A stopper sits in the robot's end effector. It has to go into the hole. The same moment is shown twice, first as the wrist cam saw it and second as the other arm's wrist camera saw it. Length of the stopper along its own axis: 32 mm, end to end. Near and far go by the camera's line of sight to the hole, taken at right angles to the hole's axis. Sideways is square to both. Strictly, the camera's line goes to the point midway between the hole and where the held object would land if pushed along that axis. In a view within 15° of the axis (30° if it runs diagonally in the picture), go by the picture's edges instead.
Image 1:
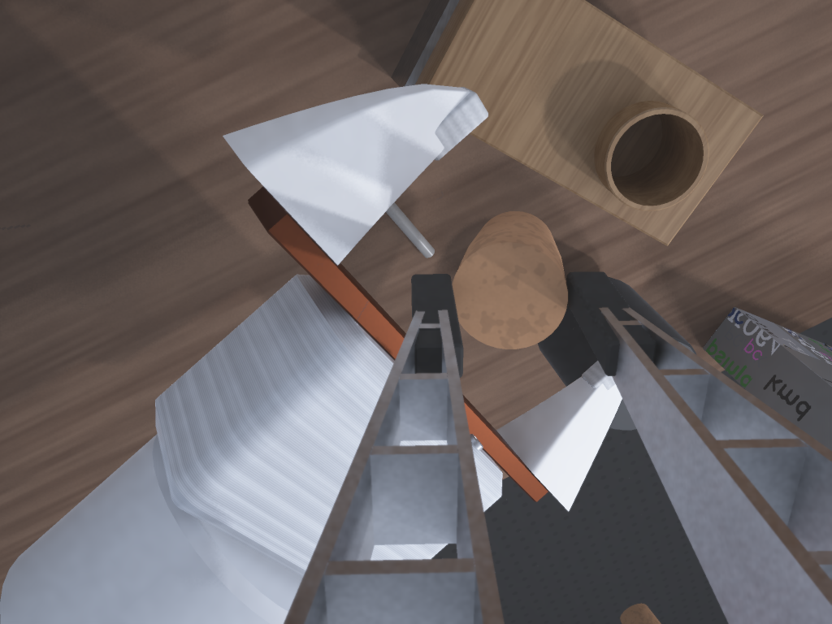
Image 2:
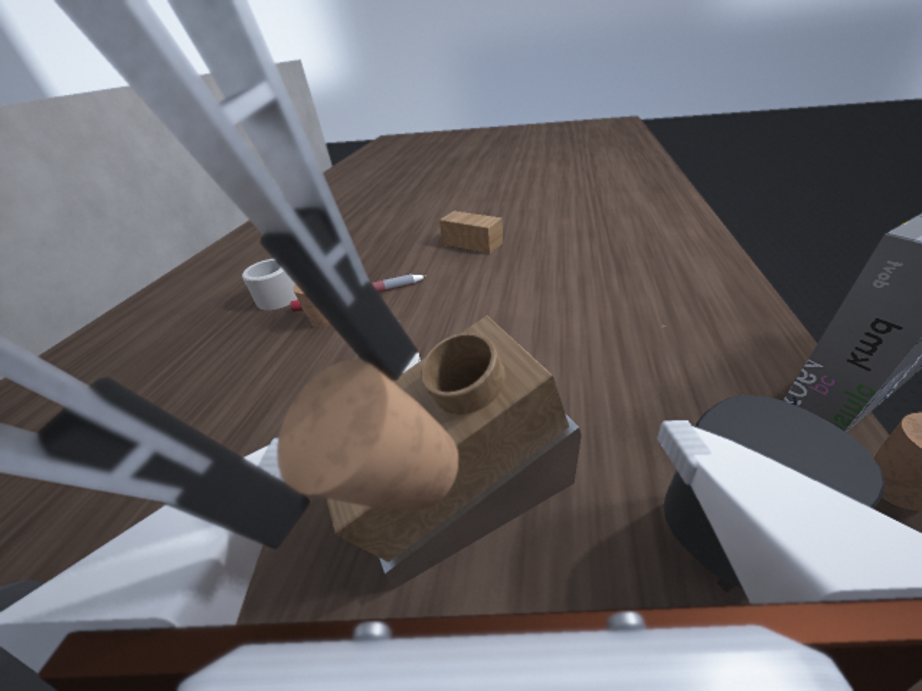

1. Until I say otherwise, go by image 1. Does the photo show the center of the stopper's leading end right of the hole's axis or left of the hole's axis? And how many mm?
38.0 mm left

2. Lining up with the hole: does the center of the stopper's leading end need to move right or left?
right

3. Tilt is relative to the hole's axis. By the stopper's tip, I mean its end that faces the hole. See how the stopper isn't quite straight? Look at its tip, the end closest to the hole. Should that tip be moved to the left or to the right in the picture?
Left

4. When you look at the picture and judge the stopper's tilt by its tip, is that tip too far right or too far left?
The tip is too far right.

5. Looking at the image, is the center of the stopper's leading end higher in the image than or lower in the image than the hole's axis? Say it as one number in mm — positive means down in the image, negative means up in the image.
+19.2
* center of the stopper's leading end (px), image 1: (514, 248)
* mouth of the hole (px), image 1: (657, 161)
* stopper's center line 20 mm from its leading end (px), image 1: (511, 277)
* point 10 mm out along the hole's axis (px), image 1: (670, 170)
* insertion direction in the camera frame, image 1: [-0.02, -0.42, 0.91]
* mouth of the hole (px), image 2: (456, 362)
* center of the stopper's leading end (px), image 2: (421, 465)
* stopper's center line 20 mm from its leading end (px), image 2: (370, 441)
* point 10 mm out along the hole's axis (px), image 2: (445, 342)
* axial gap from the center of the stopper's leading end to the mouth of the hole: 13.3 mm
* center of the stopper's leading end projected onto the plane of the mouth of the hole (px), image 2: (442, 487)
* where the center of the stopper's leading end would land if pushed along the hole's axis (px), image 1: (507, 232)
